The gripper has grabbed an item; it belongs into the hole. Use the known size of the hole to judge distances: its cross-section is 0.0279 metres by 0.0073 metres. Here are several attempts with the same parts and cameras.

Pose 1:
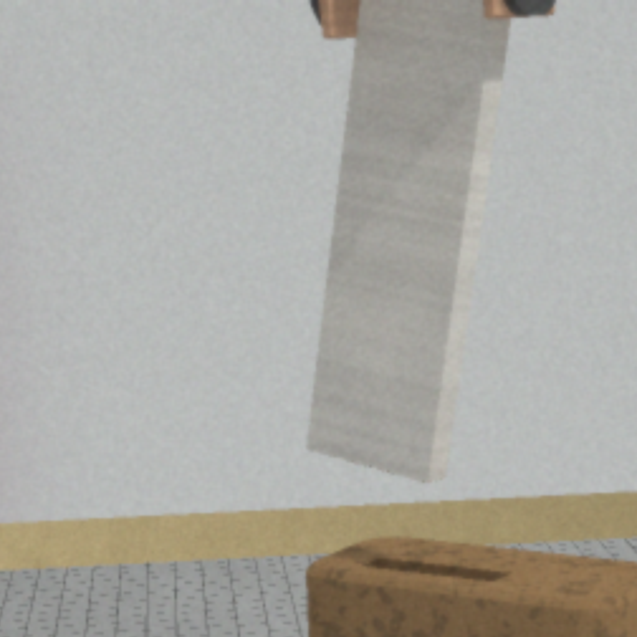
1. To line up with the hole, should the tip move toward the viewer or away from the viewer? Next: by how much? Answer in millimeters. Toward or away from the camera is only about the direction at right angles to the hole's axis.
7.6 mm toward
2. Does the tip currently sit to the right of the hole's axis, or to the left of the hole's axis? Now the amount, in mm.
10.4 mm left
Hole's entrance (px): (434, 568)
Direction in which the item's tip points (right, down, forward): [-0.12, 0.95, 0.30]

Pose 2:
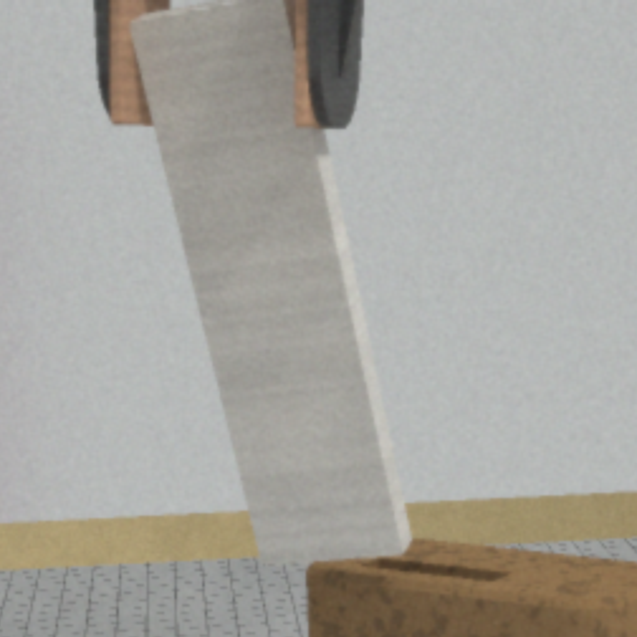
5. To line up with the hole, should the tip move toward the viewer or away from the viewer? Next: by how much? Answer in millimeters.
5.7 mm away
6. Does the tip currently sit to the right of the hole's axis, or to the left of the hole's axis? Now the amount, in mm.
17.5 mm left
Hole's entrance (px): (434, 568)
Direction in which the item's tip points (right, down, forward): [0.21, 0.90, 0.39]

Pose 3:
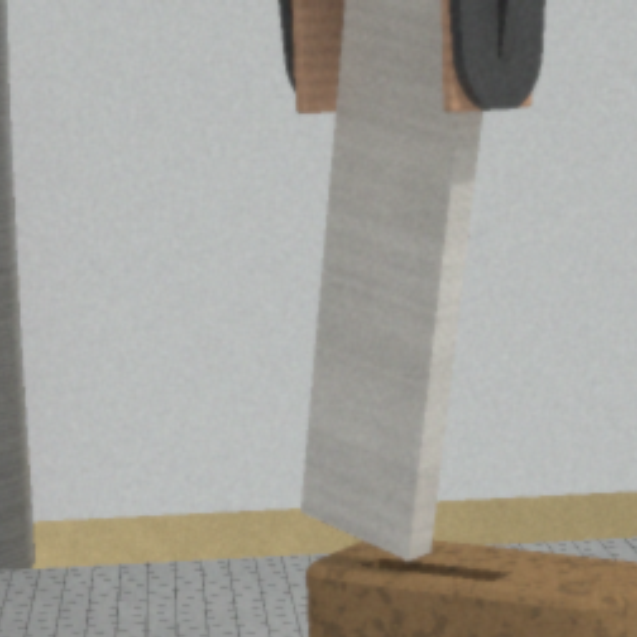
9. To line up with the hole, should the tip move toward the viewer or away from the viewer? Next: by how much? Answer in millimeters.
5.5 mm toward
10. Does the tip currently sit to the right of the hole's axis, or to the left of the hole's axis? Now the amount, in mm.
12.6 mm left
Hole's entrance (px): (434, 568)
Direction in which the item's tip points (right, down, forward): [-0.08, 0.90, 0.43]

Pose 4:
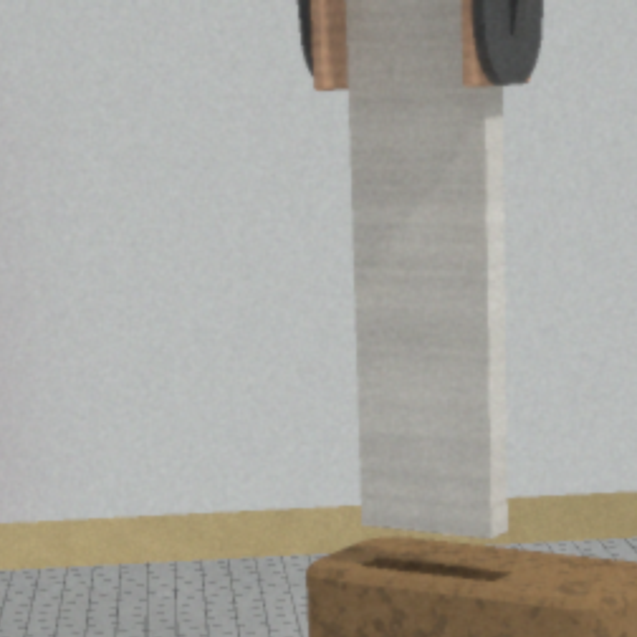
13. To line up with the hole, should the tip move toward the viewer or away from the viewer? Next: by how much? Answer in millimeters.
0.0 mm
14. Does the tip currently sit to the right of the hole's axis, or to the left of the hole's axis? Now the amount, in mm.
0.0 mm
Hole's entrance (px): (434, 568)
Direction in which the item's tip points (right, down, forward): [0.04, 0.97, 0.26]

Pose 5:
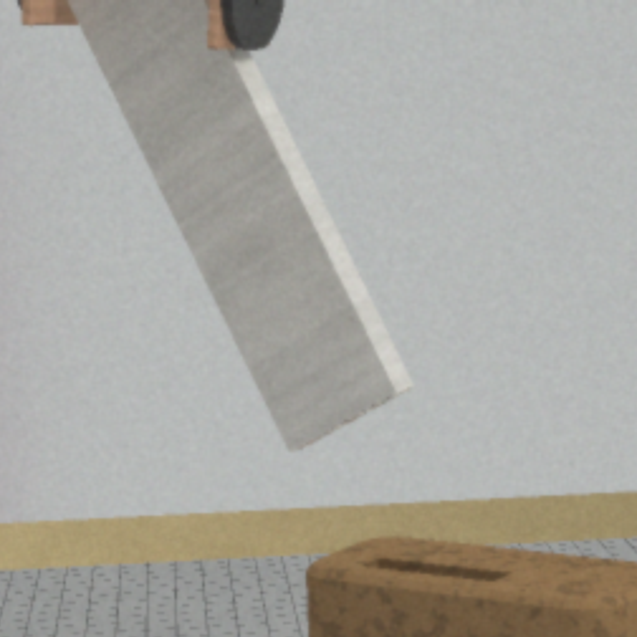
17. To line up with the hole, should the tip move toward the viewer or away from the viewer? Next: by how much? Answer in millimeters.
7.1 mm toward
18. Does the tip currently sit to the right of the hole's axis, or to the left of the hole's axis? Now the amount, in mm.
14.4 mm left
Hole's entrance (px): (434, 568)
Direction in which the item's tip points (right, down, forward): [0.44, 0.90, 0.00]

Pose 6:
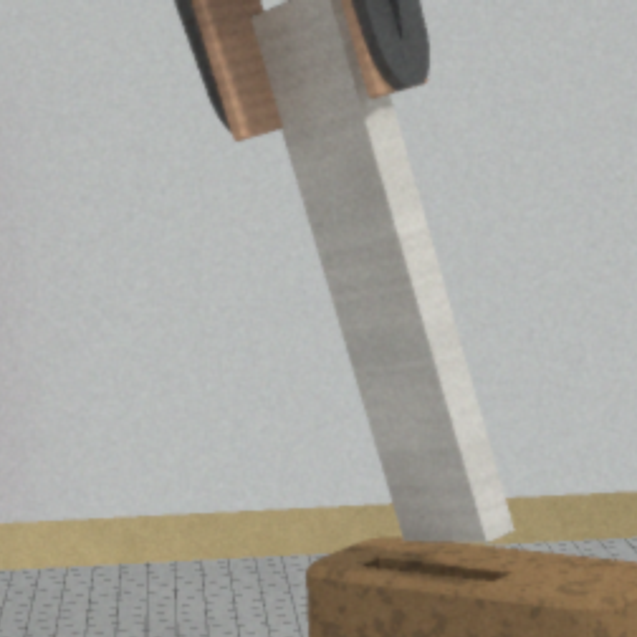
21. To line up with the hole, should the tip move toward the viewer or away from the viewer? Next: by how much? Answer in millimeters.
2.3 mm away
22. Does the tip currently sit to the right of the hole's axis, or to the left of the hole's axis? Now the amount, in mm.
4.3 mm right
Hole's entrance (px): (434, 568)
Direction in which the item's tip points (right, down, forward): [0.29, 0.93, 0.21]

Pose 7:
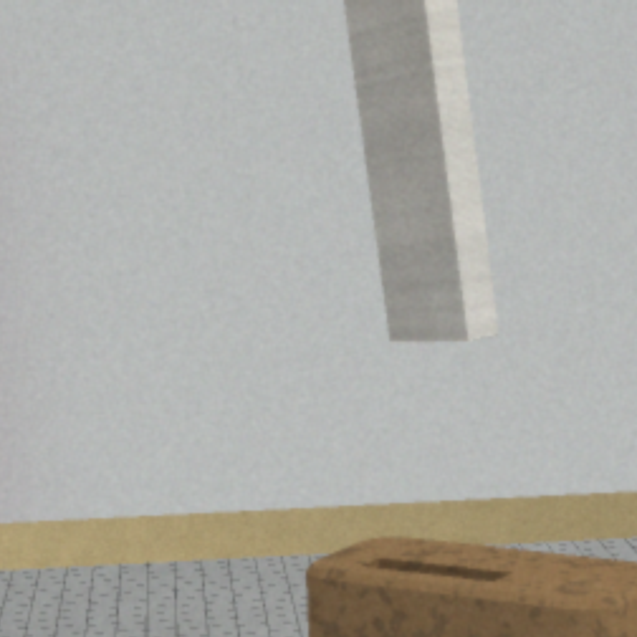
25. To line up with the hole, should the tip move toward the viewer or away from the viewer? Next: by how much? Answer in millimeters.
0.6 mm toward
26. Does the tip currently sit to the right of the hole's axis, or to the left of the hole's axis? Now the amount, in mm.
2.3 mm right
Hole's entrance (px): (434, 568)
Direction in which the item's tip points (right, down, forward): [0.14, 0.97, 0.19]
